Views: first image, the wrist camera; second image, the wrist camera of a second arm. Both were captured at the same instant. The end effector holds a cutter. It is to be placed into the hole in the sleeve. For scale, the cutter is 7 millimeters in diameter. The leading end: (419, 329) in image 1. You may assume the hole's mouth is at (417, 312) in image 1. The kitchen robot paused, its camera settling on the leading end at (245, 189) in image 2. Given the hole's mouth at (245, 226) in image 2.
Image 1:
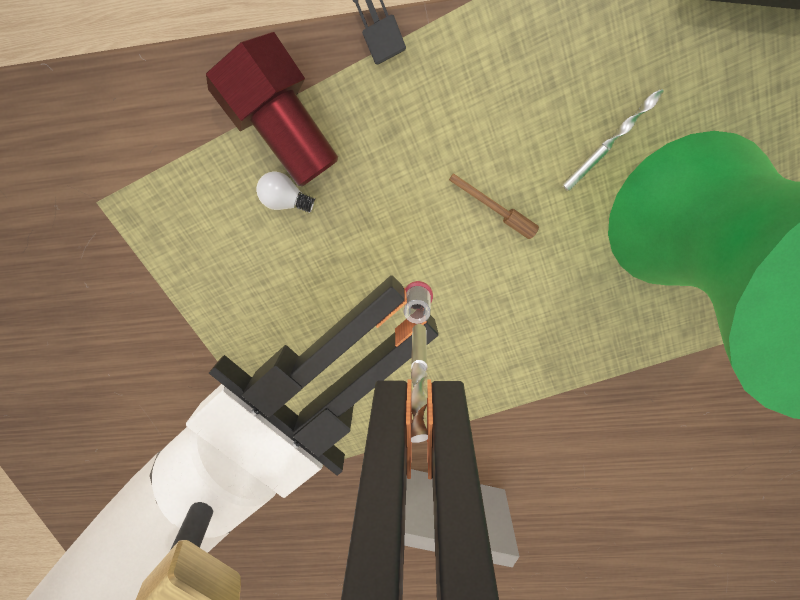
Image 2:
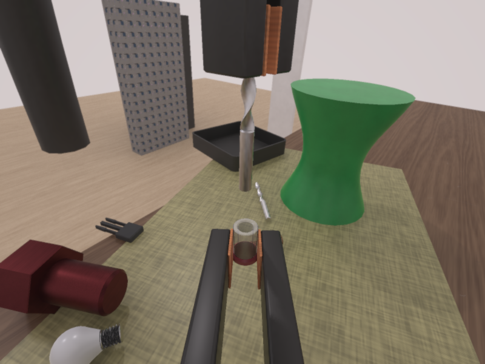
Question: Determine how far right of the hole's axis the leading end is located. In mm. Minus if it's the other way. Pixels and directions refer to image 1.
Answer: 1.7
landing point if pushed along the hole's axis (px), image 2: (244, 222)
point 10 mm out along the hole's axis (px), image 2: (246, 213)
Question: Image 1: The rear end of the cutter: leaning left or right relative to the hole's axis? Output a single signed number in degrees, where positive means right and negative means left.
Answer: 1.3
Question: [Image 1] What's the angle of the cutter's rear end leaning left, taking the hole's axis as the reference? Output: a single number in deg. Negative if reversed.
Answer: -1.3
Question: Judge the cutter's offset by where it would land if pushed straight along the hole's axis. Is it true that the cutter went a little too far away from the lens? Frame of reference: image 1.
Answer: No
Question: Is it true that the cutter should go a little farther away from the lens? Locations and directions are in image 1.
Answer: Yes
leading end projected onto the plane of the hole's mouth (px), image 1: (420, 308)
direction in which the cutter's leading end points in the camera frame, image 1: [0.04, -0.42, 0.91]
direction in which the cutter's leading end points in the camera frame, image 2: [-0.02, 0.86, 0.51]
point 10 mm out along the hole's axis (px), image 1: (416, 320)
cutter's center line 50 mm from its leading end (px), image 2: (248, 94)
